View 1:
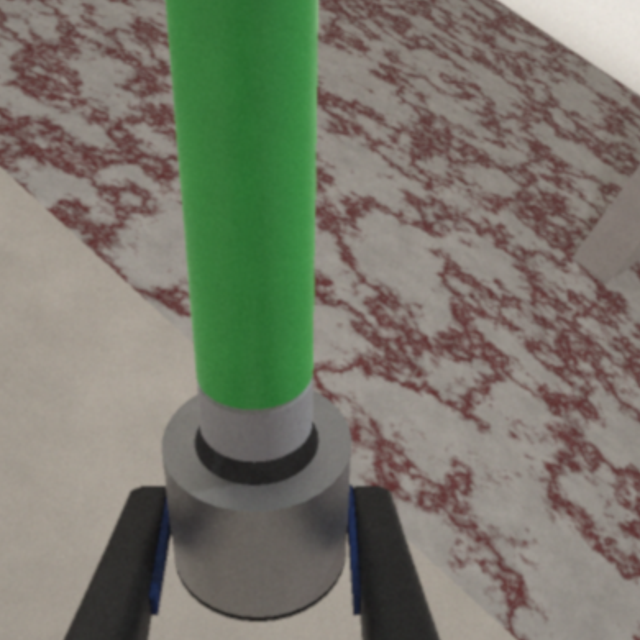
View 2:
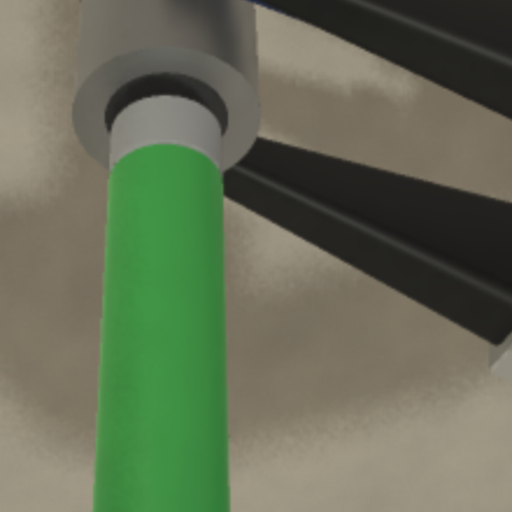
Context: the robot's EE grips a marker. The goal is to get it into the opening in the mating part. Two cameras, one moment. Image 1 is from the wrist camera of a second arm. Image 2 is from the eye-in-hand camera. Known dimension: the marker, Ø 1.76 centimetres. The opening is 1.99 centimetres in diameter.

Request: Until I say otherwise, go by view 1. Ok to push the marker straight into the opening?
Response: Yes. It's lined up and straight, so slide it straight in.
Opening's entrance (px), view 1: [256, 439]
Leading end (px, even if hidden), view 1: [256, 426]
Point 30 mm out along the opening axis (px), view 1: [251, 285]
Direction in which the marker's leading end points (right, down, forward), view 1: [0.00, 0.79, 0.61]
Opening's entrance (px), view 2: [166, 119]
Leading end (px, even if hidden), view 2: [166, 132]
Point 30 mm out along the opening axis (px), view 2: [164, 261]
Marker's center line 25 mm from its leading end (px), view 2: [164, 251]
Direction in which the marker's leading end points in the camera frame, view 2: [-0.01, -0.78, 0.63]
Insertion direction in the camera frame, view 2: [-0.01, -0.78, 0.63]
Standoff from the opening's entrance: 3 mm
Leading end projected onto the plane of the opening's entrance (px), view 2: [166, 119]
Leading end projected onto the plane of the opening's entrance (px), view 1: [256, 439]
